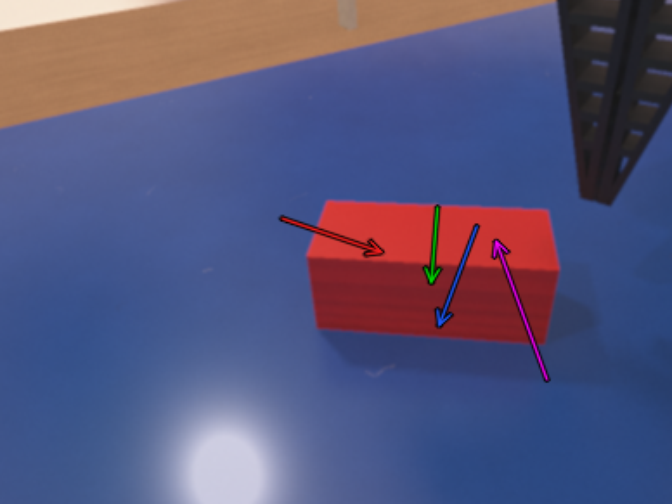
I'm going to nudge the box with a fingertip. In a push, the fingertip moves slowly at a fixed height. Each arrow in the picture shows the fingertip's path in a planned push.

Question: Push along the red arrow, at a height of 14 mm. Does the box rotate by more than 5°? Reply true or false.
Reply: false
